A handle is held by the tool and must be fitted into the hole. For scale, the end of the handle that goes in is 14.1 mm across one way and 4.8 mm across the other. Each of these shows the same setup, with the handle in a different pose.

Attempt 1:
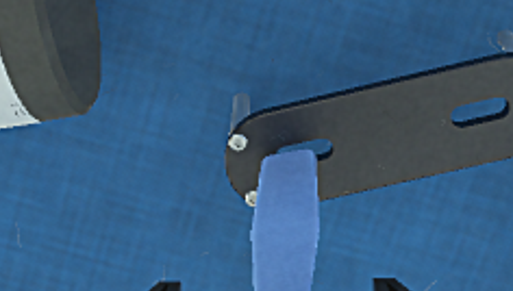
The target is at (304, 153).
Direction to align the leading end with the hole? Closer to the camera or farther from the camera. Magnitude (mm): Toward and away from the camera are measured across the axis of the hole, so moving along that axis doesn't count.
0.7 mm closer
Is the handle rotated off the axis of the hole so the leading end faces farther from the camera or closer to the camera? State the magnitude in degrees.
6 degrees farther
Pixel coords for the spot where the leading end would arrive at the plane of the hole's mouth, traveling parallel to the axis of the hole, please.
(288, 156)

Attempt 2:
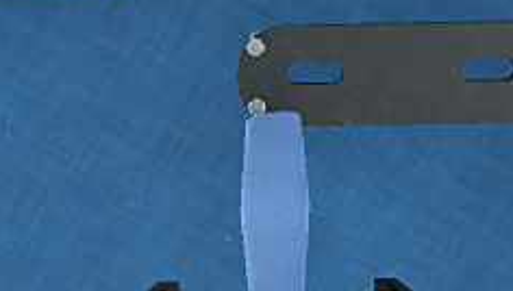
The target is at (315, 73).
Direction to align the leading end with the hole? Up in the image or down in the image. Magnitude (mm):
10.6 mm up
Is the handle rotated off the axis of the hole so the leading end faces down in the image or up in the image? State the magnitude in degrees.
10 degrees up
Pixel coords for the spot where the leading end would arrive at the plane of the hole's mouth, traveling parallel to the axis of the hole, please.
(273, 111)

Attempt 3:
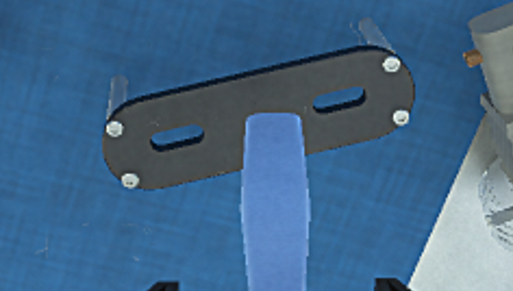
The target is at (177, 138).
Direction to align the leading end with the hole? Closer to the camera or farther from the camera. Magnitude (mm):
9.5 mm farther
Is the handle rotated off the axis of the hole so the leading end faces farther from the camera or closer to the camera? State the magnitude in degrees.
5 degrees farther
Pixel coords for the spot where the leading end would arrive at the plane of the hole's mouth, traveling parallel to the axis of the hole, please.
(266, 92)

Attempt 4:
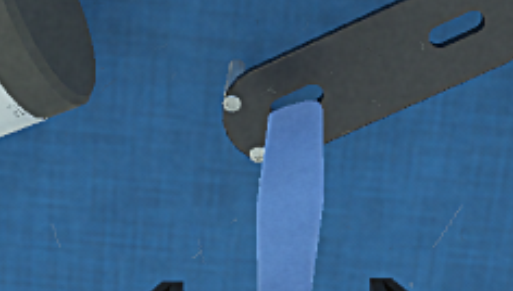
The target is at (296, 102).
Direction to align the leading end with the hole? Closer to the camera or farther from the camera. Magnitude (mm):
1.8 mm farther
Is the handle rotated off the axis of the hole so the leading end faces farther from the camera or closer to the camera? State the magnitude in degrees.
1 degree closer
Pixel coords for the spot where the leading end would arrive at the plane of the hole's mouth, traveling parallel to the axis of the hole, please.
(294, 95)

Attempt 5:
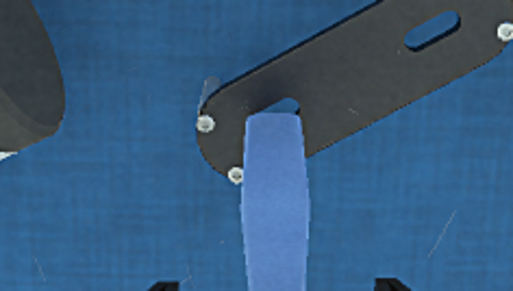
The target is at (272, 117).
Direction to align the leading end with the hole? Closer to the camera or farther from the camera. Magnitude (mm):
0.1 mm farther
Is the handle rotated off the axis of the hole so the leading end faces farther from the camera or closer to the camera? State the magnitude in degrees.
0 degrees
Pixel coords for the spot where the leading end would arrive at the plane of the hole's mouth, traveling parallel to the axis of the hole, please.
(273, 117)

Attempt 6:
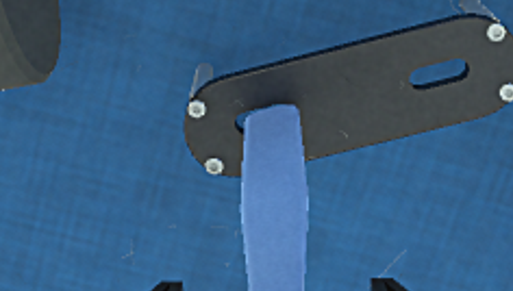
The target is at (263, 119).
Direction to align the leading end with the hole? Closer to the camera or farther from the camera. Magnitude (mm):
1.7 mm farther
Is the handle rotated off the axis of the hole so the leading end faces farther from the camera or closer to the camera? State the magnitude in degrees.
1 degree closer
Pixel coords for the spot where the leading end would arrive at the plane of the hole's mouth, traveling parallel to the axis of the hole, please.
(271, 112)

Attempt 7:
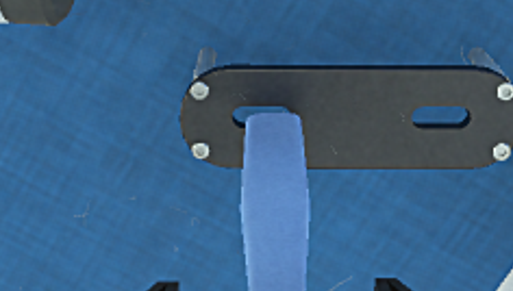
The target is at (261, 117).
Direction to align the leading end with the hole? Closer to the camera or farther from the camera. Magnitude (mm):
0.1 mm closer
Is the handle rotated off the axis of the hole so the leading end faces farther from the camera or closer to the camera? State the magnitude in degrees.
0 degrees
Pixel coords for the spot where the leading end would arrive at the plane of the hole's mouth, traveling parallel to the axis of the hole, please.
(273, 117)
